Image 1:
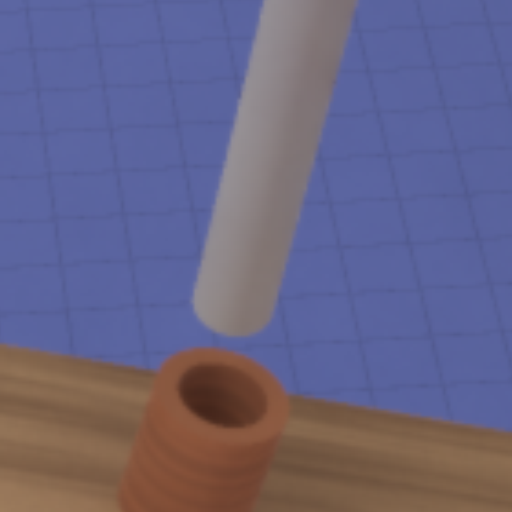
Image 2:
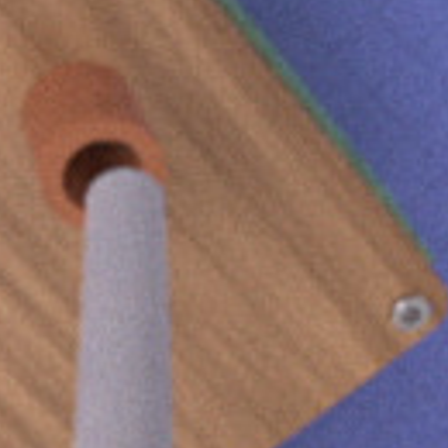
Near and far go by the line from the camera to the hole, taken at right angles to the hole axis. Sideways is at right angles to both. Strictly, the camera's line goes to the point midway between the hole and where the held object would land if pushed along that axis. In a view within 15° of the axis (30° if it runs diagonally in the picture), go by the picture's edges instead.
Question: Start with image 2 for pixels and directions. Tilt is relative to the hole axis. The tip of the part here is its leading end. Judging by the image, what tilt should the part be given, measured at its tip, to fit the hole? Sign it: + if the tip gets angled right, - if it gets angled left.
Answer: -11°
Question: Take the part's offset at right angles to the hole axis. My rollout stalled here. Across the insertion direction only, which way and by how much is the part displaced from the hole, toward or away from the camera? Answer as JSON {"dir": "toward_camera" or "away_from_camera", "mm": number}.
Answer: {"dir": "toward_camera", "mm": 2.1}
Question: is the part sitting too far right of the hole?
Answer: yes
